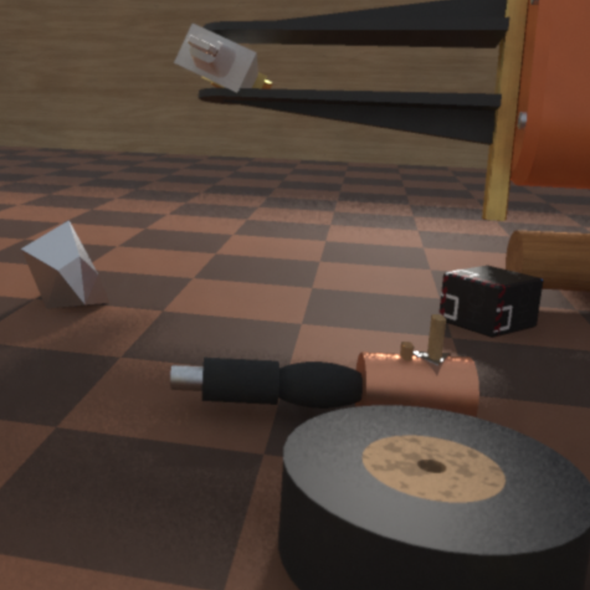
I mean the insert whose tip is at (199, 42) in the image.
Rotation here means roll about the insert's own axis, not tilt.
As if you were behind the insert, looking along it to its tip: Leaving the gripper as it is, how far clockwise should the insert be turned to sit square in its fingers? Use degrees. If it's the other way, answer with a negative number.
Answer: 22.7
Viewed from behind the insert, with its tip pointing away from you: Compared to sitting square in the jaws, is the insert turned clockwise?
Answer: No
